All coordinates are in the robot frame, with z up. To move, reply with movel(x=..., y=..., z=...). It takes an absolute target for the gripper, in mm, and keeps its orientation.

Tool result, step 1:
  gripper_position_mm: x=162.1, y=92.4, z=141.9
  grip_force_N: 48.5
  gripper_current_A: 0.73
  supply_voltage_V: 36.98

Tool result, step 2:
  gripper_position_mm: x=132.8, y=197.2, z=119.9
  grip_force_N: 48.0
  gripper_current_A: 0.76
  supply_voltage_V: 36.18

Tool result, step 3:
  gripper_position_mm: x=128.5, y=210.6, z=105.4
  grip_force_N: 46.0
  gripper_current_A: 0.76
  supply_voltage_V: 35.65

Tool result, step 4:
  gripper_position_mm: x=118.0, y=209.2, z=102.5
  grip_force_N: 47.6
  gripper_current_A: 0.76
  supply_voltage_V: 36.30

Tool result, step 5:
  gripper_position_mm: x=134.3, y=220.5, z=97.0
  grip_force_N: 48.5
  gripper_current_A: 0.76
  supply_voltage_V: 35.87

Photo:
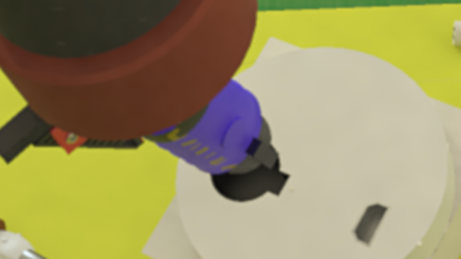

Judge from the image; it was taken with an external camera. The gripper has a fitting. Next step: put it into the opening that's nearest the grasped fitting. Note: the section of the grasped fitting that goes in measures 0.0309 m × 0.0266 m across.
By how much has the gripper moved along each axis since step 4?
x=16.3, y=11.3, z=-5.5
